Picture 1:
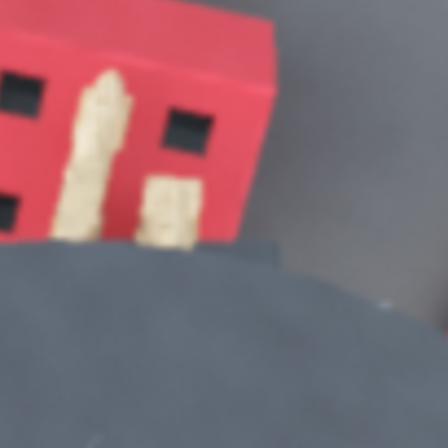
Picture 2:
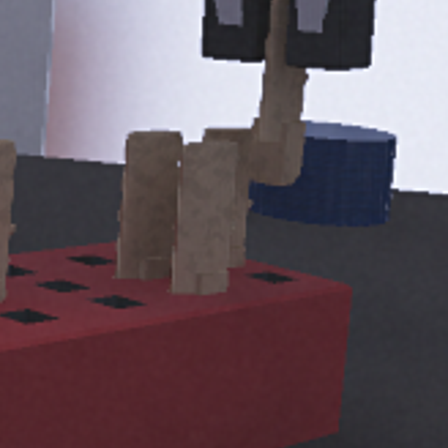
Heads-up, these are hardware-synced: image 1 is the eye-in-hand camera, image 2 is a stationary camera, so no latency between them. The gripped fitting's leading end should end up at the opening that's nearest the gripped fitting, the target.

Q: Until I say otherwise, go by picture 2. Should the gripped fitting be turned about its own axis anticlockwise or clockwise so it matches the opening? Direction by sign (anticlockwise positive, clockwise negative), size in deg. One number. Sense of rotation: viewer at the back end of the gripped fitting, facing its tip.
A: -11

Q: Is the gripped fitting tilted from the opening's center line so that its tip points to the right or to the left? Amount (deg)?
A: left, 1 deg

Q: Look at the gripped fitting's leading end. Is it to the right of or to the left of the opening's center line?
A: left

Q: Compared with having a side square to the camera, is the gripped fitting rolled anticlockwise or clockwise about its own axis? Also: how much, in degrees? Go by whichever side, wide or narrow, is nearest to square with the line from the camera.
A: Can't tell exactly from this view: somewhere between 43 deg clockwise and 10 deg clockwise. A closer look or another angle would help.
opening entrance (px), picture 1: [187, 131]
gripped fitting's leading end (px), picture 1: [173, 195]
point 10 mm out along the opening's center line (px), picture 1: [183, 168]
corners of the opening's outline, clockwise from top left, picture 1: [169, 105], [216, 115], [205, 158], [158, 147]
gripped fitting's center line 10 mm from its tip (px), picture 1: [169, 241]
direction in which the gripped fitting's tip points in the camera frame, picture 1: [-0.05, -0.30, 0.95]
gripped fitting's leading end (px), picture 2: [272, 182]
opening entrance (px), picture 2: [271, 277]
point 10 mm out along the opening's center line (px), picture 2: [277, 215]
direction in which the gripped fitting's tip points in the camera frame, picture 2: [-0.11, 0.98, 0.15]
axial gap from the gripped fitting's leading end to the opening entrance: 15 mm
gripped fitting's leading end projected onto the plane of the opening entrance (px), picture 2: [263, 277]
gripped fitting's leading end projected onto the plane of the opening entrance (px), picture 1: [180, 137]

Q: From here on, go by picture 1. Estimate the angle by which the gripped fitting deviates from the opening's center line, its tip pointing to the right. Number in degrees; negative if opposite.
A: -1

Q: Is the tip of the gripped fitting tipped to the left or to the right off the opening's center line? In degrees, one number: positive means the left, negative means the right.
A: +1
